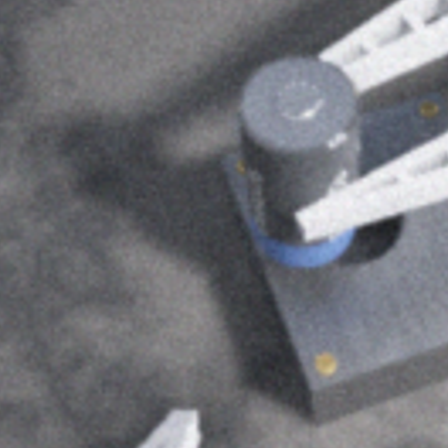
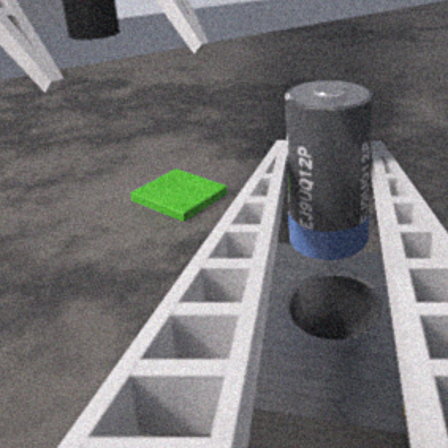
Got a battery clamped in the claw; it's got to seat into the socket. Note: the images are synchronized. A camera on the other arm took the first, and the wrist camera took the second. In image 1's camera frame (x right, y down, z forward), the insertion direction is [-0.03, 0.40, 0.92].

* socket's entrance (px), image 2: (334, 303)
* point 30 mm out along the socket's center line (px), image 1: (354, 154)
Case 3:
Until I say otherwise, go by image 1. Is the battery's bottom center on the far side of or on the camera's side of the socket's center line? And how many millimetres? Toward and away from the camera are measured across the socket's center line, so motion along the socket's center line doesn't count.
9.5 mm to the camera's side
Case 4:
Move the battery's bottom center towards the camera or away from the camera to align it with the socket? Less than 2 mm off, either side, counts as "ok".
away
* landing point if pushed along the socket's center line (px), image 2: (329, 270)
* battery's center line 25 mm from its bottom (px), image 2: (329, 168)
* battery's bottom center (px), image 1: (303, 221)
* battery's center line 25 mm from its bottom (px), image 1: (301, 167)
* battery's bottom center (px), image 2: (329, 236)
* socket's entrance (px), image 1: (351, 216)
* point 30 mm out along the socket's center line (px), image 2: (335, 219)
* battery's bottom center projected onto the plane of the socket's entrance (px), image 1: (304, 247)
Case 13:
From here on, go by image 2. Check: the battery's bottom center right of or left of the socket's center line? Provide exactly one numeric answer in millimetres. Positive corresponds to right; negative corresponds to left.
-1.8
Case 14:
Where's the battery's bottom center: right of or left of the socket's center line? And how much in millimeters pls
1.8 mm left
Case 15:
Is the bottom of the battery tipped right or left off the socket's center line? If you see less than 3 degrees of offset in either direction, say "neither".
neither
